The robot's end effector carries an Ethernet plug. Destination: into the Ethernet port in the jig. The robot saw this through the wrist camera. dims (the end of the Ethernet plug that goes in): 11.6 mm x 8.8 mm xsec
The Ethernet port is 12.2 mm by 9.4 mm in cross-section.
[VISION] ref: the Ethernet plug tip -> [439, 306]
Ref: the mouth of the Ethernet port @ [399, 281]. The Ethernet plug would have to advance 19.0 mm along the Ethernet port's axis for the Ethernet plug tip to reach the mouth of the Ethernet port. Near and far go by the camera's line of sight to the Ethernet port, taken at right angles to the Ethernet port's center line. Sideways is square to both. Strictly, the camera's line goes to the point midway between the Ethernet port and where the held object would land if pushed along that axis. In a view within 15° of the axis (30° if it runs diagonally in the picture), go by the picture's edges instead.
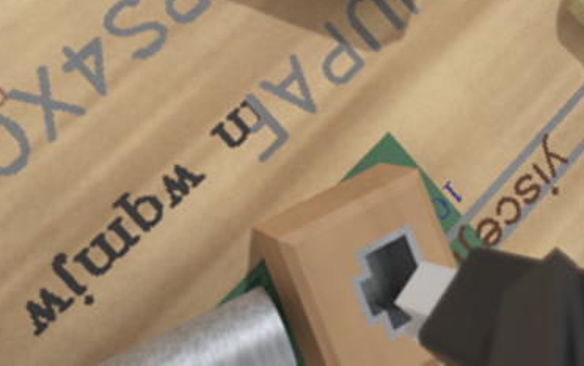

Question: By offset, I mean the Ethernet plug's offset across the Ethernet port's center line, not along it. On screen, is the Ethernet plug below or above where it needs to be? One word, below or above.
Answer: below
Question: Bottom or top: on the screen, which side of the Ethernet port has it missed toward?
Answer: bottom
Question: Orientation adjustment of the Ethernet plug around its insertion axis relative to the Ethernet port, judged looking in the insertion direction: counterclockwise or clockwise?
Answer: clockwise
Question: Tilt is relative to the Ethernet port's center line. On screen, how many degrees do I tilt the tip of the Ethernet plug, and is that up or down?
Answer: 2°, up
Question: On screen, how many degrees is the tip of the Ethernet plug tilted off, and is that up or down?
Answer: 2°, down
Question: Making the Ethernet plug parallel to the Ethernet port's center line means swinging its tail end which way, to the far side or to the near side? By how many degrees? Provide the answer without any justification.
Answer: near side, 2°
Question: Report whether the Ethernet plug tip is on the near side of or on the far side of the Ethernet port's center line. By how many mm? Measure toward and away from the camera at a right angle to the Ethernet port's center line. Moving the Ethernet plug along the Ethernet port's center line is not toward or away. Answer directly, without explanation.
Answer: near side, 0.4 mm
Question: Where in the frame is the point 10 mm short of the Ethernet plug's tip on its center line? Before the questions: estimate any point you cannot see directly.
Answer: [469, 317]
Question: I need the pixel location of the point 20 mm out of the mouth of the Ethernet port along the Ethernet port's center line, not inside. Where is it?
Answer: [446, 303]
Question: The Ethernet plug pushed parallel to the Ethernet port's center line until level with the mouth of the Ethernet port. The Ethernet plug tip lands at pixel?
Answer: [394, 285]
